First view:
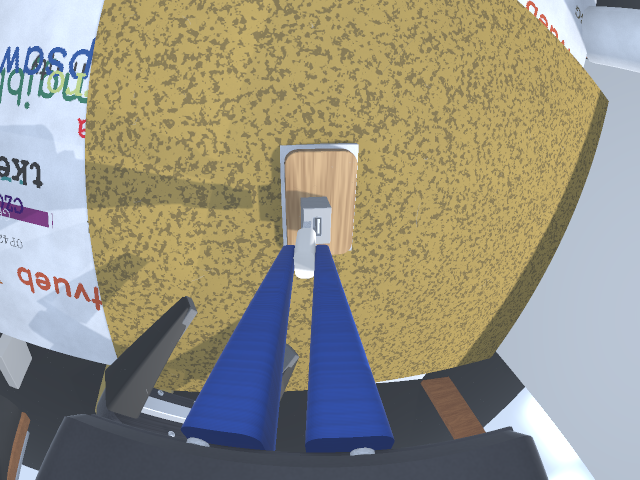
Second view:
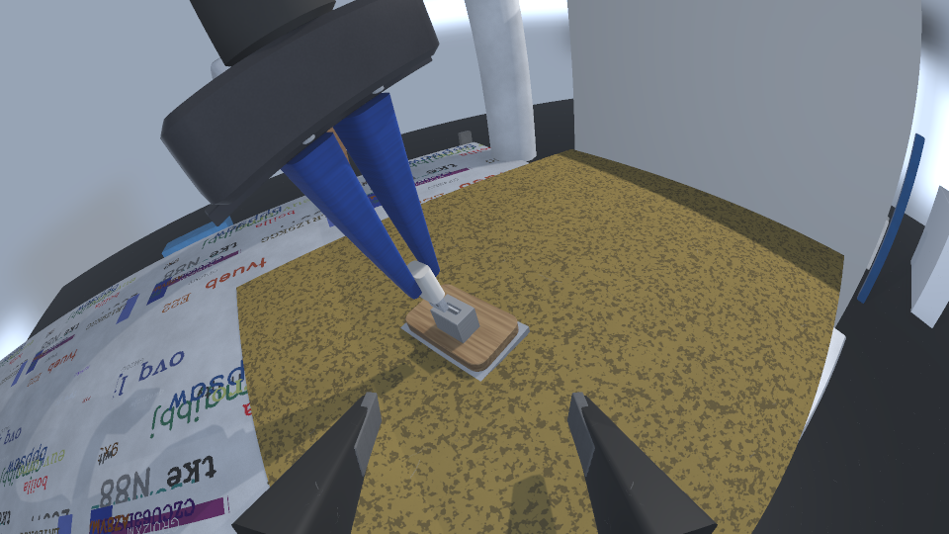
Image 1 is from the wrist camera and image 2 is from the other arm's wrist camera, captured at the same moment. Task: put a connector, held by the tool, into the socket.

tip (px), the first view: [307, 230]
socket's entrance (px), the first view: [317, 226]
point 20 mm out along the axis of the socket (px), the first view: [322, 243]
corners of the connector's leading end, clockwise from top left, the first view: [303, 221], [311, 221], [312, 239], [304, 239]
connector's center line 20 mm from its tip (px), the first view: [306, 248]
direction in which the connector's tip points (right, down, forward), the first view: [0.01, -0.49, 0.87]
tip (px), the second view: [440, 306]
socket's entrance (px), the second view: [451, 308]
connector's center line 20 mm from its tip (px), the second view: [427, 286]
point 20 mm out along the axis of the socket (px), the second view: [443, 286]
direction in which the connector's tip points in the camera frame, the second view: [0.29, 0.65, 0.70]
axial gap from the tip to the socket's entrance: 7 mm
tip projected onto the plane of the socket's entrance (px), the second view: [443, 314]
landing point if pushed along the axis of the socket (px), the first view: [306, 225]
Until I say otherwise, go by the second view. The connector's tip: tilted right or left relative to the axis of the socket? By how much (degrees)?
7 degrees right
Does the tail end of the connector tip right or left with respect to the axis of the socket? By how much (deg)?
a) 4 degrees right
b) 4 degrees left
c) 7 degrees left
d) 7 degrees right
c
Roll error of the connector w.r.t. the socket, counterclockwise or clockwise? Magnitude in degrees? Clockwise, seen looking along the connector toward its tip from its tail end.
2 degrees counterclockwise
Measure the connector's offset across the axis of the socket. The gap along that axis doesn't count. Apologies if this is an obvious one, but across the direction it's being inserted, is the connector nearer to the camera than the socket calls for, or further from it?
nearer
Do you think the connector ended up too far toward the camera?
Yes
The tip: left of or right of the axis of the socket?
left
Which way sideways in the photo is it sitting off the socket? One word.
left
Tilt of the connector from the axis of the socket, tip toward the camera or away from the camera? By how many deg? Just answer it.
4 degrees away
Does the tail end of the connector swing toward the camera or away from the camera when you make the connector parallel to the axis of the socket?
away
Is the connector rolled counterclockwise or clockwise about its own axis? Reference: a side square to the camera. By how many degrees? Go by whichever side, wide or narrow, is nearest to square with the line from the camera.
24 degrees counterclockwise
